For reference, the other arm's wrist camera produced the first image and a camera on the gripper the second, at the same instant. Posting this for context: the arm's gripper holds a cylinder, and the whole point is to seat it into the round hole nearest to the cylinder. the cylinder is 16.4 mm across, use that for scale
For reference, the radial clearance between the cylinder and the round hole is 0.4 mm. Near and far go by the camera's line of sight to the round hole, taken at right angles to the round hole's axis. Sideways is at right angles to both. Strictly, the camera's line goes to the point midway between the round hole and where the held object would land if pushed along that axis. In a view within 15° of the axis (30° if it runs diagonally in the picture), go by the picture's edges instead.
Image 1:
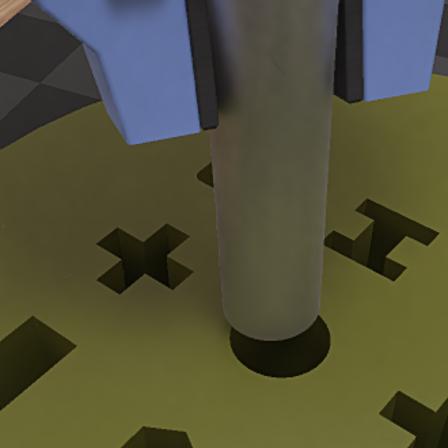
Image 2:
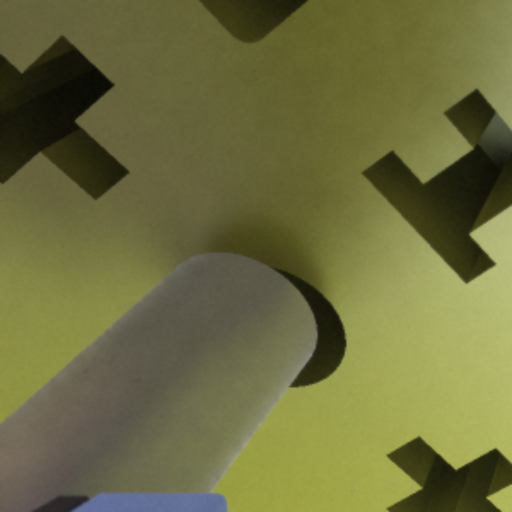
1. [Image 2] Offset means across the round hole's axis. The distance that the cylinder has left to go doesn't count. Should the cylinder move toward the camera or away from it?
away
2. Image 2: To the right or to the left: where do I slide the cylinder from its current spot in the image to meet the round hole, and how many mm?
To the right, 3.1 mm
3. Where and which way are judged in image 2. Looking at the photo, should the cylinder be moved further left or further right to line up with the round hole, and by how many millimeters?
Further right, 3.1 mm
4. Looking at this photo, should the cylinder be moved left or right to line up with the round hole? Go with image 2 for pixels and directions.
It should be moved right.
